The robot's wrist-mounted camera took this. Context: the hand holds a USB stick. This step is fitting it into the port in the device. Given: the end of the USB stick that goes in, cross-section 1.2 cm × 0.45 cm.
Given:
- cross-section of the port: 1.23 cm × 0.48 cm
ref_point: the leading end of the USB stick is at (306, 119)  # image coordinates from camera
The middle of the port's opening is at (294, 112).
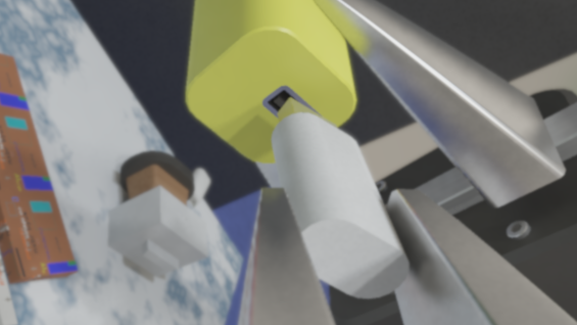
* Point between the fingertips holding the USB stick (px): (332, 208)
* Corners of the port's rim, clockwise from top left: (266, 102), (284, 88), (321, 121), (303, 133)
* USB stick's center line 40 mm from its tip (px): (340, 227)
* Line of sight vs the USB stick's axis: 27°
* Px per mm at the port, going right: 4.8
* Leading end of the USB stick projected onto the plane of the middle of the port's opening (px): (304, 102)
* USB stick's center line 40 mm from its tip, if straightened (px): (321, 267)
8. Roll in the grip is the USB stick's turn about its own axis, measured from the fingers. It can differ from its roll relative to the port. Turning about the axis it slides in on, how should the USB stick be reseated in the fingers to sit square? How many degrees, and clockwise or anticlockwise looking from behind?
30 degrees anticlockwise
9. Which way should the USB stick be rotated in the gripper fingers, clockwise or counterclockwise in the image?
Counterclockwise
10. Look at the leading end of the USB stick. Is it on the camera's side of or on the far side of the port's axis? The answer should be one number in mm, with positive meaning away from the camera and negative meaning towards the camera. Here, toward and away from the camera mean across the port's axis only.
-2.1
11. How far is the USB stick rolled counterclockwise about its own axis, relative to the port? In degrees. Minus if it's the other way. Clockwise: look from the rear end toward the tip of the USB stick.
12
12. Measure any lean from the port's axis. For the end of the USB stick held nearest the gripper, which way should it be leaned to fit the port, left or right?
left
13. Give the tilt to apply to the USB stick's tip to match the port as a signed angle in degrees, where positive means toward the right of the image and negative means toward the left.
+5°
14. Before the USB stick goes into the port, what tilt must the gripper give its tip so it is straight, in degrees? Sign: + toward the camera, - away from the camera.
+12°
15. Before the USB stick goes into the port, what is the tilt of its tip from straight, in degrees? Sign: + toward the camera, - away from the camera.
-12°
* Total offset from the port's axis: 3.2 mm
